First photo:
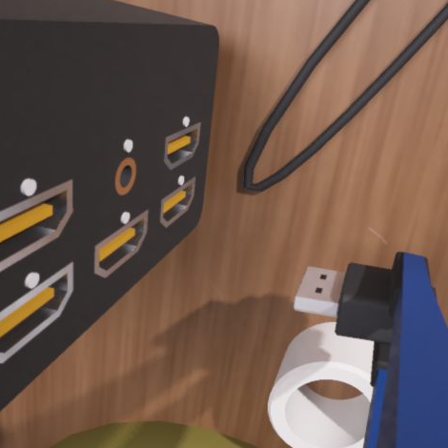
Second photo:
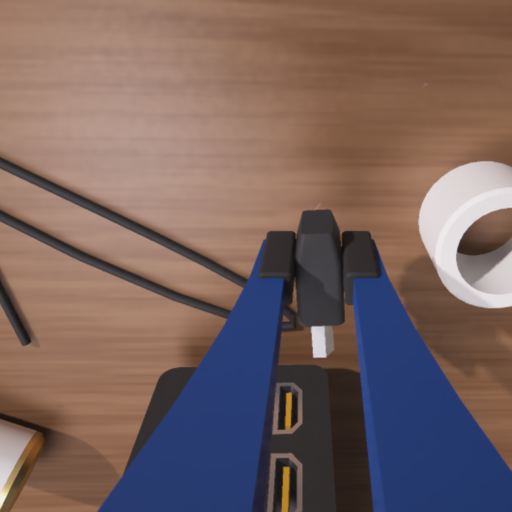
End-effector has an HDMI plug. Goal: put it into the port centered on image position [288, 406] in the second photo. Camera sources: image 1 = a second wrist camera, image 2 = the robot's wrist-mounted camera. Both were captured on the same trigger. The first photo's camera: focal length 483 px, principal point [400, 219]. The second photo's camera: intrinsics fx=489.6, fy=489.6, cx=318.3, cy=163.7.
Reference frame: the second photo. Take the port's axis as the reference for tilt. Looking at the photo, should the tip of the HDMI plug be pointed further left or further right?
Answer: It should be pointed further left.

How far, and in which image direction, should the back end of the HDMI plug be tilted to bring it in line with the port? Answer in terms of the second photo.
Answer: 3° to the right

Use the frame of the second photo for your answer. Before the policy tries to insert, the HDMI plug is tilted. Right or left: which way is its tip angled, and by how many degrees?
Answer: Right, 3 degrees

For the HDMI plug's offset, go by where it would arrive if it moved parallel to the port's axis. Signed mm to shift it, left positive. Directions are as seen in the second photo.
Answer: 9 mm

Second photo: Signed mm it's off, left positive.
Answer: -9 mm

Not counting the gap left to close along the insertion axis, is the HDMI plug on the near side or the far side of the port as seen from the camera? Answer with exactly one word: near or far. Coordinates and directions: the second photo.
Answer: near

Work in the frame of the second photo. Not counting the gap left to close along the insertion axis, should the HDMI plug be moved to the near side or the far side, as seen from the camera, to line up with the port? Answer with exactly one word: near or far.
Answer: far
